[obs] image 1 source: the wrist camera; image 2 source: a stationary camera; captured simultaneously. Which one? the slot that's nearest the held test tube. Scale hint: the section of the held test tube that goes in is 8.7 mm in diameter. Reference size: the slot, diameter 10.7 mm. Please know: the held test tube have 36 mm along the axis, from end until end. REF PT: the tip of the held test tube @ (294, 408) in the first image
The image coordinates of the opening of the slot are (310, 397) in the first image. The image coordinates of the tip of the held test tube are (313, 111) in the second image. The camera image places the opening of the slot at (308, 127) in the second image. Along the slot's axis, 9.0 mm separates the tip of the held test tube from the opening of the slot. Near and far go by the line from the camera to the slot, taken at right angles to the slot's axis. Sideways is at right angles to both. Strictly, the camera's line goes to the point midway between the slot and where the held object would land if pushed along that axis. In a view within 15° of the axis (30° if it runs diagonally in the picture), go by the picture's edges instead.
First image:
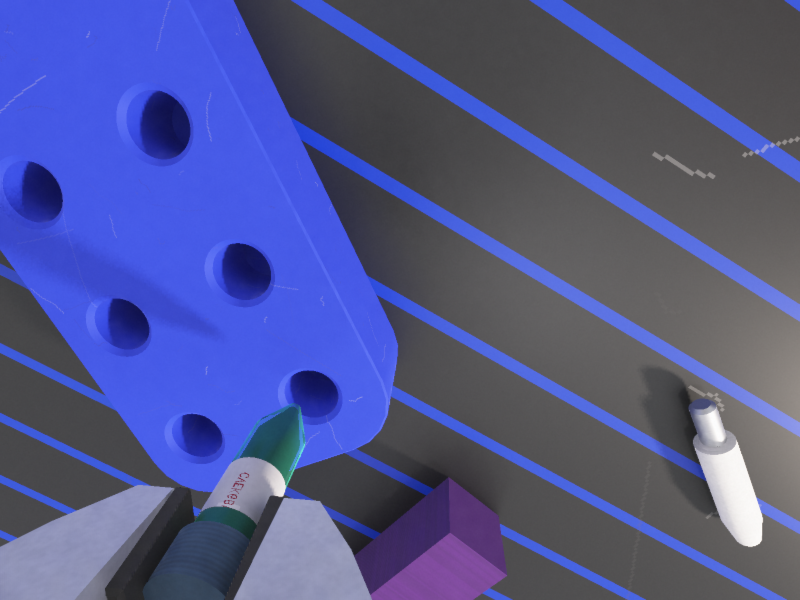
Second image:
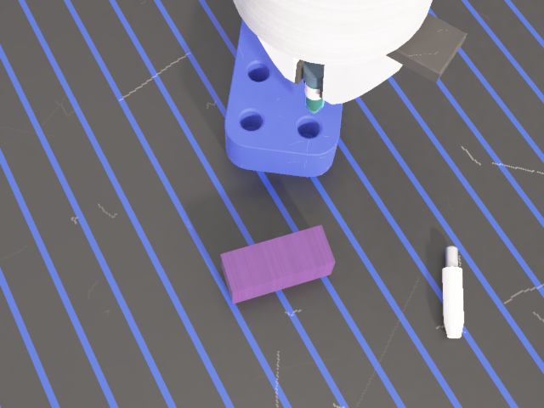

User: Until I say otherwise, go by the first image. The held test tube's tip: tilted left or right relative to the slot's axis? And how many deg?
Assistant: right, 1 deg
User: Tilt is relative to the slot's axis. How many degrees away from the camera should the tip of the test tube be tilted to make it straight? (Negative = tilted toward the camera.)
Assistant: 4°
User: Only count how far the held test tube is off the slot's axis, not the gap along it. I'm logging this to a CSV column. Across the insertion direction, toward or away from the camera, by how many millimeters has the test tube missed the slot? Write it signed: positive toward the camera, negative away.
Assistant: 3.0
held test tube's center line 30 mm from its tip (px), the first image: (214, 558)
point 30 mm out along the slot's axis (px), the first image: (256, 515)
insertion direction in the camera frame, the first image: [0.08, -0.35, 0.93]
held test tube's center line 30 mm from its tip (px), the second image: (315, 75)
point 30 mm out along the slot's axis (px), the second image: (314, 92)
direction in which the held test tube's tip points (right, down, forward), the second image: [0.03, 0.38, 0.92]
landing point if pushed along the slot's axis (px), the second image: (312, 121)
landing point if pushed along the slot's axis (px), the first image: (307, 381)
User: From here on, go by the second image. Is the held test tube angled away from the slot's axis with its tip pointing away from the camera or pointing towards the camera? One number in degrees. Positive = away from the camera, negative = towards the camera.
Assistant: 1
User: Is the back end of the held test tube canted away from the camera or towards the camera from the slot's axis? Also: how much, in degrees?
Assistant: towards, 1 deg
